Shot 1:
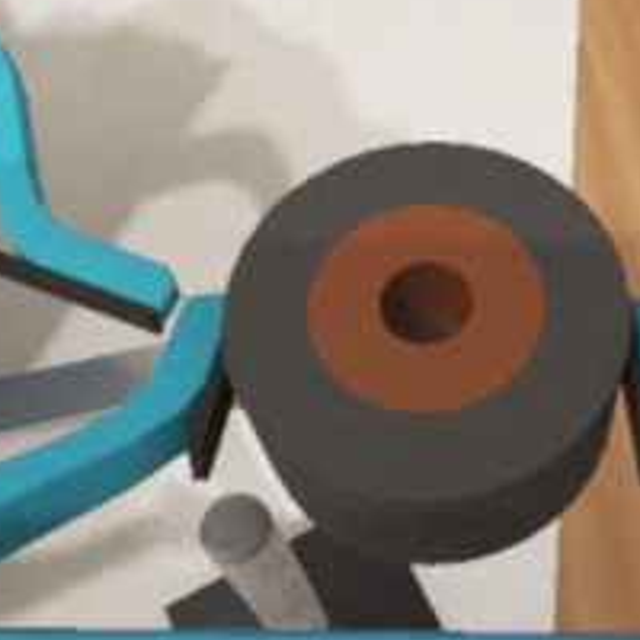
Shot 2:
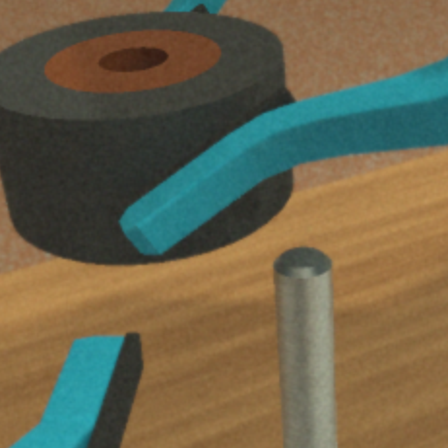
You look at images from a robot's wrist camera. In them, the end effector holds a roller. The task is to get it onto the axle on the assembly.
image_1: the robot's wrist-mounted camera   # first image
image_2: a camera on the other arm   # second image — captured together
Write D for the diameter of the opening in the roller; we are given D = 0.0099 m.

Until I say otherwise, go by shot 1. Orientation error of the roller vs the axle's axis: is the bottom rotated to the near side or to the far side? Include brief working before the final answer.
If it were straight, the roller would be seen about 22° from end-on
It's seen about 25° from end-on
Its top leans 25 - 22 = 3° to the far side, so its bottom points to the near side
So: Near side

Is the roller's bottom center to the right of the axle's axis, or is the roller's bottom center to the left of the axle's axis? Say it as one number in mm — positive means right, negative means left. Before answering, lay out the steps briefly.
Bottom at (437, 390), axle at (234, 525)
Gap along the axis ≈ 2.5 mm
Pushed straight on, it lands at (437, 398)
Its miss has a component of 231.2 px right
Scale that way ≈ 8.55 px/mm
Offset = 231.2 / 8.55 = 27.0 mm
So: +27.0

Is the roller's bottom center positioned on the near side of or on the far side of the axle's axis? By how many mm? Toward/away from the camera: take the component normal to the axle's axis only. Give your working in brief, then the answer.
Shot 1: bottom at (437, 390), axle at (234, 525)
Shot 2: bottom at (154, 195), axle at (302, 257)
Let g be the gap along the axis, d the offset away from shot 1's camera, and s the offset to the right in shot 1
s ≈ 27.0 mm
In shot 1 it looks -0.8 mm out along the axis: 0.33 g + 0.9 d - 0.29 s = -0.8
In shot 2 it looks 10.2 mm out along the axis: 0.88 g - 0.29 d + 0.37 s = 10.2
Solving: g = 2.5 mm, d = 6.9 mm
So: Far side, 6.9 mm

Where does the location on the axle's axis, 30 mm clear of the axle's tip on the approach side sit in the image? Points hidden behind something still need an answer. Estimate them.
(174, 434)

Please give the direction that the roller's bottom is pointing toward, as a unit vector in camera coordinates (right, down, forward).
[0.02, 0.54, 0.84]

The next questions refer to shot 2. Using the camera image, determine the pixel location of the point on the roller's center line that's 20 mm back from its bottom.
(135, 70)

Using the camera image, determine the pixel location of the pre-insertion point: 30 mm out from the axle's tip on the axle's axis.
(293, 47)

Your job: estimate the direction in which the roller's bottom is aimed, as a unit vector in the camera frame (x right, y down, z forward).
[0.04, 0.85, 0.53]

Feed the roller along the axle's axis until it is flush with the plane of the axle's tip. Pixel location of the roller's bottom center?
(156, 210)
